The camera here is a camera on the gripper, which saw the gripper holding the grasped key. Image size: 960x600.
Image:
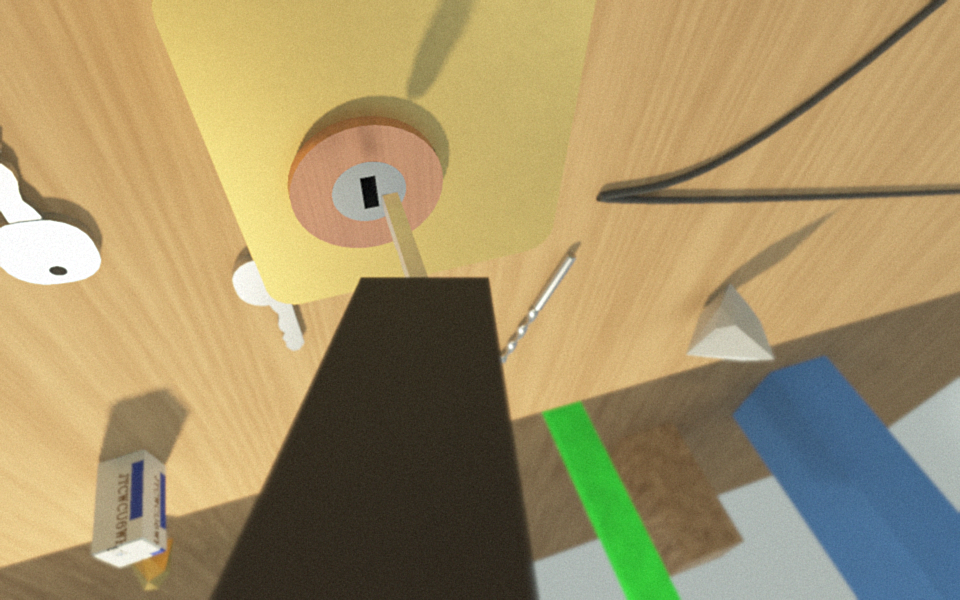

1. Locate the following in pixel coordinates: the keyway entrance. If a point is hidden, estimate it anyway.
(369,192)
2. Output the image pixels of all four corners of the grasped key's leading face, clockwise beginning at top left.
(380,194), (395,191), (396,201), (382,204)
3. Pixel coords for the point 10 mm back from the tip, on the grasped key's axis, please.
(403,240)
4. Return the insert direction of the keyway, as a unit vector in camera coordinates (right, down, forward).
[-0.33, -0.75, 0.58]
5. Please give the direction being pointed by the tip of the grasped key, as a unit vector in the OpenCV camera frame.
[-0.31, -0.73, 0.61]
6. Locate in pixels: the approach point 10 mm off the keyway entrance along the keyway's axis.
(383,233)
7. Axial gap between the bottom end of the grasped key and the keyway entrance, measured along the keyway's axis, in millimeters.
6.4 mm
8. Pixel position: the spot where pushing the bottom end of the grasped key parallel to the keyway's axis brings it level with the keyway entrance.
(379,173)
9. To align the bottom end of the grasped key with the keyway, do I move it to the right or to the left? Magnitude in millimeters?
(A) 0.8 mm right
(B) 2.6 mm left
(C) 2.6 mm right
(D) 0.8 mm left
B
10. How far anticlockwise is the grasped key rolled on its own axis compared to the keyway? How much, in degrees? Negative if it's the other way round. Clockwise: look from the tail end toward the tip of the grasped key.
2
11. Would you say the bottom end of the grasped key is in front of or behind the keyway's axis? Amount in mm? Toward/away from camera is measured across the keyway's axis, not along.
in front, 3.2 mm
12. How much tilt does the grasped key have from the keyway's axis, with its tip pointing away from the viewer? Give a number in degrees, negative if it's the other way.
2
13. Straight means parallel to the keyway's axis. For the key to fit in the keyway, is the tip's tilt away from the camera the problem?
Yes
